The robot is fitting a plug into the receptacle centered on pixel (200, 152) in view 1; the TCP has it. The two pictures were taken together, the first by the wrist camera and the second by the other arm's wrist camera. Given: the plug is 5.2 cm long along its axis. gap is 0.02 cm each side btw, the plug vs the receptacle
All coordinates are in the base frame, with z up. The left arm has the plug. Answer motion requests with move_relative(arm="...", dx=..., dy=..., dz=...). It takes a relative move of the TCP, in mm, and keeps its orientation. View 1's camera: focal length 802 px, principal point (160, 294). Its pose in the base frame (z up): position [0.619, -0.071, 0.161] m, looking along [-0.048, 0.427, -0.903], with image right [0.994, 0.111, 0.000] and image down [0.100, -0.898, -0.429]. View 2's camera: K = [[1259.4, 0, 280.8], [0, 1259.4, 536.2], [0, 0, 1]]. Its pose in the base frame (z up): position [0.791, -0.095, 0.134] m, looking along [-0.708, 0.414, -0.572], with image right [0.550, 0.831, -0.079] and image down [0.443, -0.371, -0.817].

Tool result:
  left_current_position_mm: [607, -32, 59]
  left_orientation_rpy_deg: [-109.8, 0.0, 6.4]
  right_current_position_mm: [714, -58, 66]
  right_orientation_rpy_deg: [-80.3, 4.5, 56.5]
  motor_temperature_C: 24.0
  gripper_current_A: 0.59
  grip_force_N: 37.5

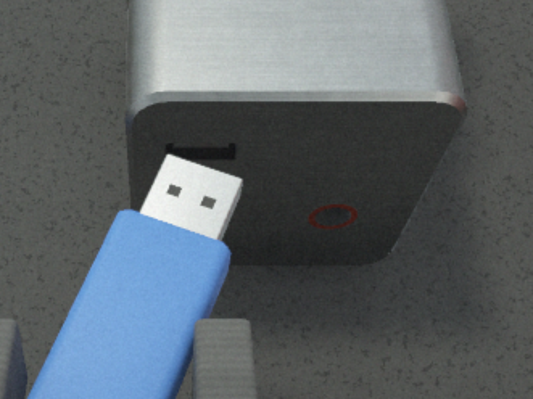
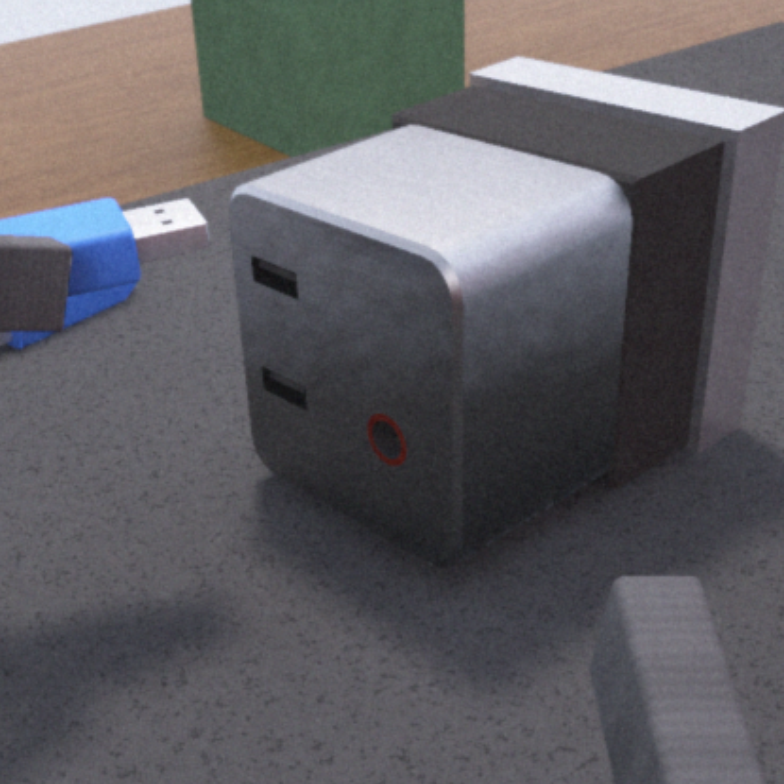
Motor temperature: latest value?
24.0 C
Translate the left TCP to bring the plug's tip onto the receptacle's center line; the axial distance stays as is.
move_relative(arm="left", dx=0, dy=0, dz=-14)
